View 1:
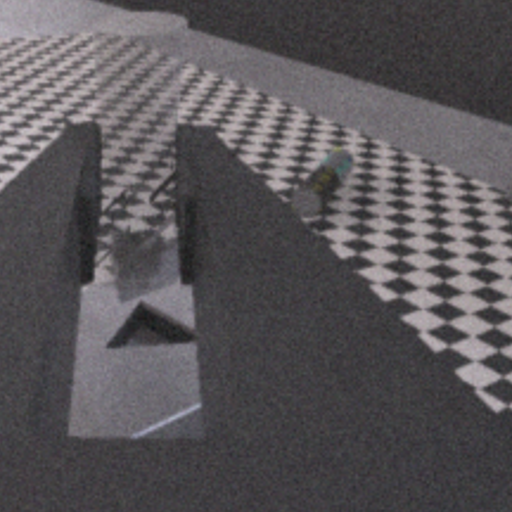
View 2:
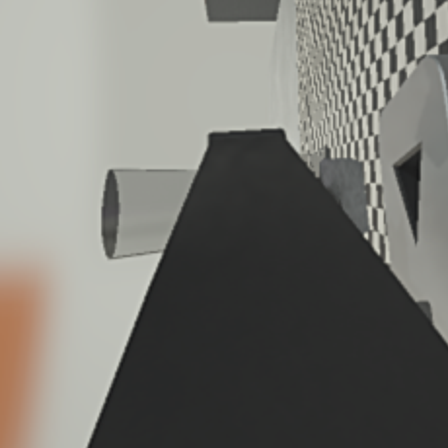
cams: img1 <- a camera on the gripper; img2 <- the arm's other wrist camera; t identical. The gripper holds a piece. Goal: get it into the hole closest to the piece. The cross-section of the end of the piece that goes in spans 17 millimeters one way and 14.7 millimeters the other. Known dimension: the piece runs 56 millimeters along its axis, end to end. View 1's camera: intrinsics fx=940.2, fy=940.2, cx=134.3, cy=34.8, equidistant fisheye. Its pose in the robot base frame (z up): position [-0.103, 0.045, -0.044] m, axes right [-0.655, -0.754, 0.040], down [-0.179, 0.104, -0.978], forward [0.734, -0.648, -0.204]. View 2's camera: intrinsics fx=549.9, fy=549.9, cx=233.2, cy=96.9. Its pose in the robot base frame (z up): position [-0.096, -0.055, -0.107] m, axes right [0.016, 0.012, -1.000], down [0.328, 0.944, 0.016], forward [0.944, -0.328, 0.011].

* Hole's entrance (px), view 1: (153, 329)
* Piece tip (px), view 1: (137, 285)
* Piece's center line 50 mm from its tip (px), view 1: (139, 54)
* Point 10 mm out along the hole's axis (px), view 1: (155, 287)
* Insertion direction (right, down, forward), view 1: [-0.04, 0.98, 0.20]
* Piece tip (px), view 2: (361, 197)
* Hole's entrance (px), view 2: (409, 184)
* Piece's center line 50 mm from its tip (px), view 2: (138, 211)
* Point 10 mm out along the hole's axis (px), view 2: (363, 184)
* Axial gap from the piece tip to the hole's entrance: 0.0100 m
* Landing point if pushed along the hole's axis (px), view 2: (406, 197)
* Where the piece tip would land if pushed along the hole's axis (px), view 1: (135, 326)
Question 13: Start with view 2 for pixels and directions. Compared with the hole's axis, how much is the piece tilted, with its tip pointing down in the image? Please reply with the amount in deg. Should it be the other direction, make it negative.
-3
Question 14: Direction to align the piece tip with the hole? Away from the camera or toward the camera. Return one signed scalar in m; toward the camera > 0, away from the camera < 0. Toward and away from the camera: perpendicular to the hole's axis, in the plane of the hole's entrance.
0.0029
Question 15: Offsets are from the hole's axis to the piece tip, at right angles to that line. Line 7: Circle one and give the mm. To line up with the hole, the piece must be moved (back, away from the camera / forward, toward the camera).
Forward, toward the camera, 2.9 mm
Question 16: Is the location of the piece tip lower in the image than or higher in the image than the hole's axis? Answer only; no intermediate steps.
Lower
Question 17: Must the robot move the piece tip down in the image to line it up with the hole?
No
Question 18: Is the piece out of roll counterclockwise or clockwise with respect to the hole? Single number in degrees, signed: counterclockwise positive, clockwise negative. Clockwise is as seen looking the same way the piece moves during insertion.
26
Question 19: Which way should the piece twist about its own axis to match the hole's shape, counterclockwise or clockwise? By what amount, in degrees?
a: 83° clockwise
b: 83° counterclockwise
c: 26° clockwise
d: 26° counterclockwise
c
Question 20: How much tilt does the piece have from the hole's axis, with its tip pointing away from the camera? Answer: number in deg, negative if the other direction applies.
1
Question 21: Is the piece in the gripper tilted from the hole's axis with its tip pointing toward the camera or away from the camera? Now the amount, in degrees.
Away, 1°
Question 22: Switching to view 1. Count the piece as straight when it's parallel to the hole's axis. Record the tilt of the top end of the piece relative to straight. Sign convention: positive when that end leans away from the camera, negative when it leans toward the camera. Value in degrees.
-2°
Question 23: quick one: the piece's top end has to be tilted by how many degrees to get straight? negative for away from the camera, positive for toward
-2°
